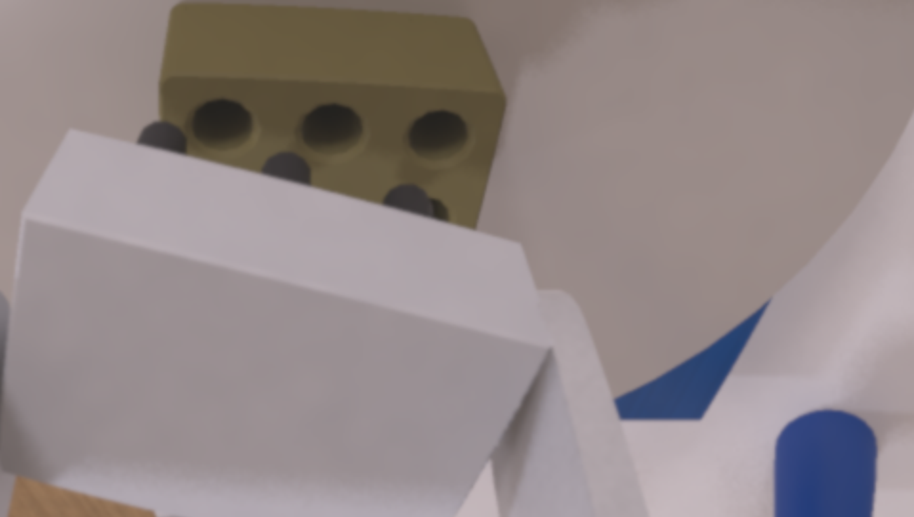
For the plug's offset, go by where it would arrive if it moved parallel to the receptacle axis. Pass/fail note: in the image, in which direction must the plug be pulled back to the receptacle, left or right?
Right
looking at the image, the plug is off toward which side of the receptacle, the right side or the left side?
the left side
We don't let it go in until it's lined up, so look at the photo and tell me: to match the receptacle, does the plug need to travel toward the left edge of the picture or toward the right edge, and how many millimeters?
Toward the right edge, 6.3 mm
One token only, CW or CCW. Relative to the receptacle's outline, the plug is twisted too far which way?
CW
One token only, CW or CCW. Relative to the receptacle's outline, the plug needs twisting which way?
CCW
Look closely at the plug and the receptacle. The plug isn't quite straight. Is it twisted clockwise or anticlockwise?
clockwise
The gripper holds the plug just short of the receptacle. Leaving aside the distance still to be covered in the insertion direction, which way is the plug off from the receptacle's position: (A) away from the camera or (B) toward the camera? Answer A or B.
B
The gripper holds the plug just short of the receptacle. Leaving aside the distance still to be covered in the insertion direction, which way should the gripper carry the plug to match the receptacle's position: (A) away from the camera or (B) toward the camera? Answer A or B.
A
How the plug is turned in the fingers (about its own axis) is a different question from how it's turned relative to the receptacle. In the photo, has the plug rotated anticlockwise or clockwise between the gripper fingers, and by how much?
It has rotated 14.1° clockwise between the fingers.
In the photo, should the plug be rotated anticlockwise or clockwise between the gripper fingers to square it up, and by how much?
It should be rotated 14.1° anticlockwise between the fingers.
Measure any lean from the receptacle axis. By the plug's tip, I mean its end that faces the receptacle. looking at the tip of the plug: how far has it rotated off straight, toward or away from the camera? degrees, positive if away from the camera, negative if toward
+10.4°
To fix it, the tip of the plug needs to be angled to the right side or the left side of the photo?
It needs to be angled to the left side.
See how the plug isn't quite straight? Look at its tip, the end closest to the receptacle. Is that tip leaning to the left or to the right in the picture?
Right
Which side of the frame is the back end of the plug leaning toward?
Left
